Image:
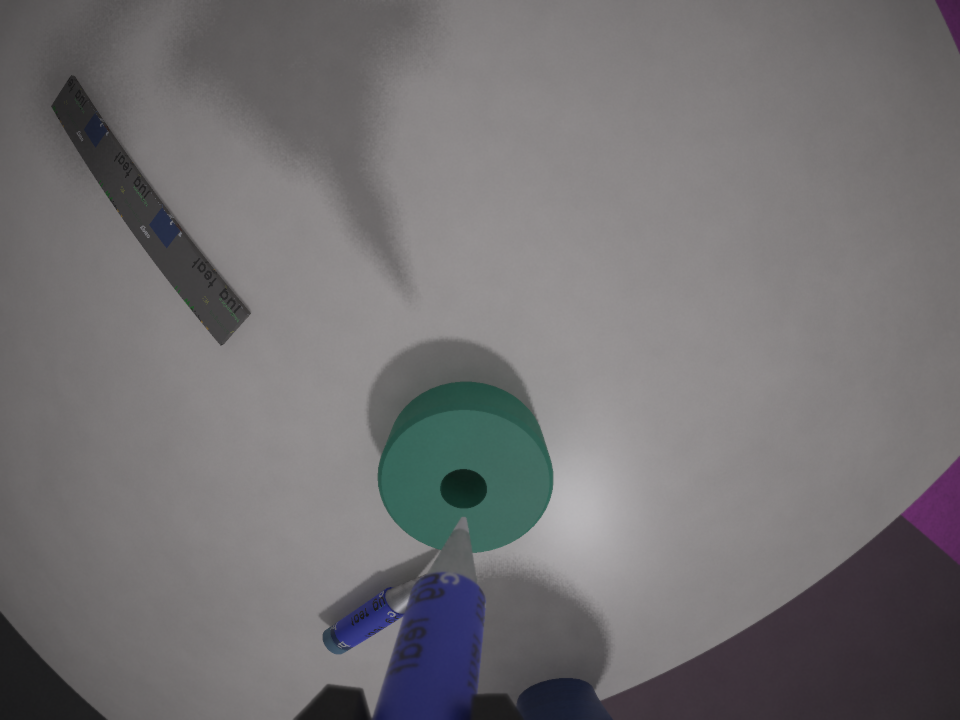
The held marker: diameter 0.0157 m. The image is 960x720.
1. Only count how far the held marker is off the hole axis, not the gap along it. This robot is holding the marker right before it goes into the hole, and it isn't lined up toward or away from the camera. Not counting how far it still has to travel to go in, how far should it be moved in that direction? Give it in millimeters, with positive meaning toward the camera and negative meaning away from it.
-15.1 mm
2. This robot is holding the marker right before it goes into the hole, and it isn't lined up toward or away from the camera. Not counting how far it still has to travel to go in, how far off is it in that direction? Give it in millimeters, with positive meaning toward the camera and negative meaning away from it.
+15.1 mm
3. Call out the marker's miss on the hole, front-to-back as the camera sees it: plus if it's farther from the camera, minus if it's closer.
-15.1 mm
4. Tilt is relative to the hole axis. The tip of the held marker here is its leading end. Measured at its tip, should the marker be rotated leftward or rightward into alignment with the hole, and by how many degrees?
Leftward, 5°
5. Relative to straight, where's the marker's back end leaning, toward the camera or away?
It's leaning toward the camera.
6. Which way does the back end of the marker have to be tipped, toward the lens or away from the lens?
Away from the lens
